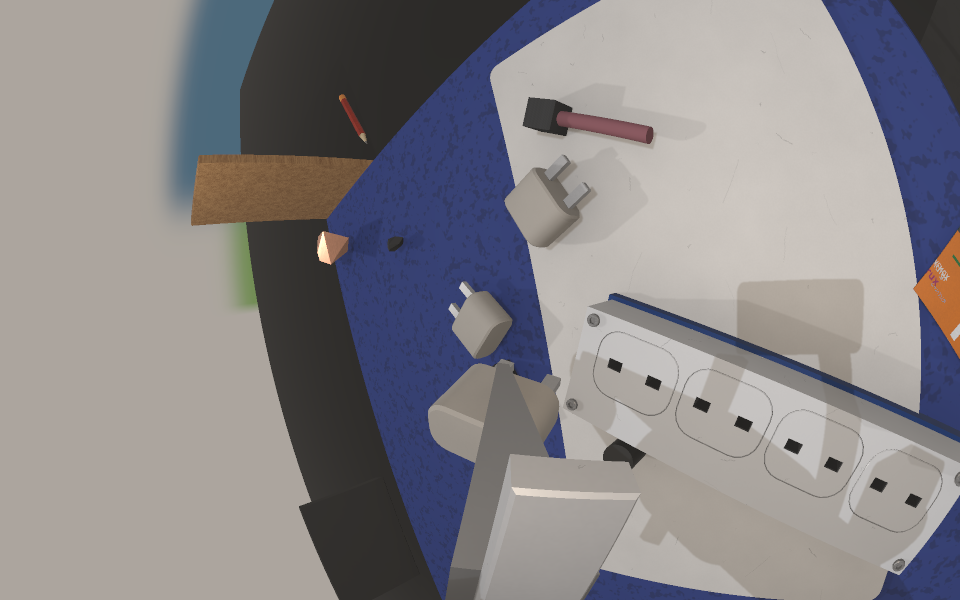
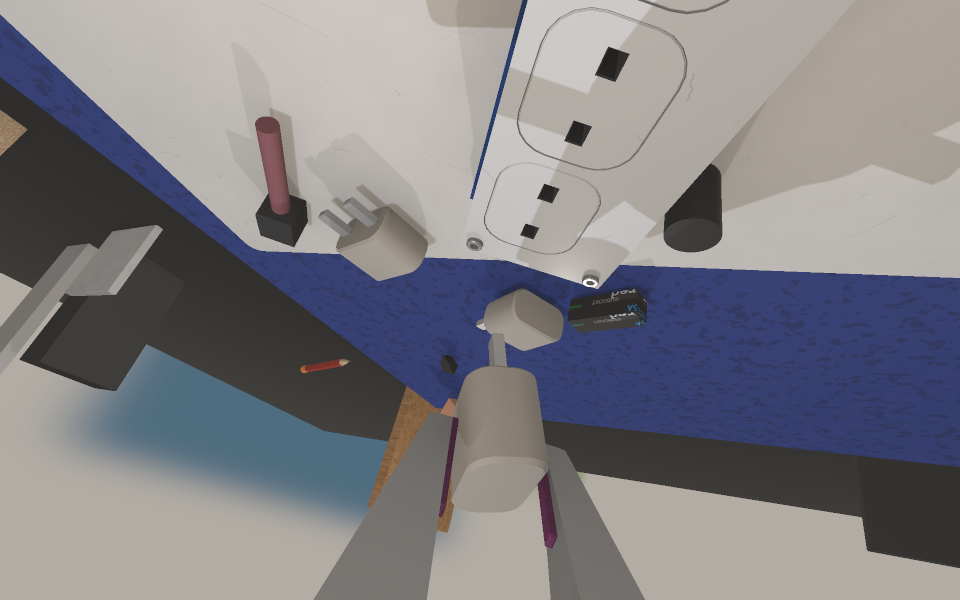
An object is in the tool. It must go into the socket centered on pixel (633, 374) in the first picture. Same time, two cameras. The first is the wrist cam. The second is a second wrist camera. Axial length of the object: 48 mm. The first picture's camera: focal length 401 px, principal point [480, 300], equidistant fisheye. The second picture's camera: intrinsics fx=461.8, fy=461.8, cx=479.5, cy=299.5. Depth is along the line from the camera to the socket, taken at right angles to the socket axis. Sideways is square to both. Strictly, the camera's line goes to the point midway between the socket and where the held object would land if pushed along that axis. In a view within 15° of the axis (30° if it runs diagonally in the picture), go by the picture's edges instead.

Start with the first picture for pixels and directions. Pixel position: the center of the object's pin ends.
[530, 371]
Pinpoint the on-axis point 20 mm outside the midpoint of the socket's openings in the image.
[615, 386]
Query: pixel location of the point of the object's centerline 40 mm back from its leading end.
[484, 429]
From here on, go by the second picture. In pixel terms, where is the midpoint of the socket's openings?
[538, 213]
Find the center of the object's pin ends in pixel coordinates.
[488, 356]
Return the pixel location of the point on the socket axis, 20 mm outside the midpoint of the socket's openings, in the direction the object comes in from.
[527, 259]
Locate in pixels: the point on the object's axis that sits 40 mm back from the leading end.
[495, 463]
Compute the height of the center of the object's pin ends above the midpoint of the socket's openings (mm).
45.1 mm
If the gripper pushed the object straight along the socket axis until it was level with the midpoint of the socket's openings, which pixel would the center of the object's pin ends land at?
[513, 256]
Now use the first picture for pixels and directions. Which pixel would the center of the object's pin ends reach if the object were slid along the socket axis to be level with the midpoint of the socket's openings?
[584, 348]
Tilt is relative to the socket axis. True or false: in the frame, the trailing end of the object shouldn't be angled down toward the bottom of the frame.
True
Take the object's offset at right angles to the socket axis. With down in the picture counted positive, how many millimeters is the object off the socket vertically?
-23.0 mm
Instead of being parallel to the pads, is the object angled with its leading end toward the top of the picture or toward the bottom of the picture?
up
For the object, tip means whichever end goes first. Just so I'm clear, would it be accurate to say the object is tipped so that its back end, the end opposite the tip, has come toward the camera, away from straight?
Yes
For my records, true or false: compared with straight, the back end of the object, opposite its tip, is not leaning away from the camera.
True
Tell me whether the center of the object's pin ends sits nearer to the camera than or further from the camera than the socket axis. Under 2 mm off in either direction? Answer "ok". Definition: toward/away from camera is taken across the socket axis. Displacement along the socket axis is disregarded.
further
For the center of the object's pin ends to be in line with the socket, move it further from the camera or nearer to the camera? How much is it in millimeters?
nearer, 19.2 mm
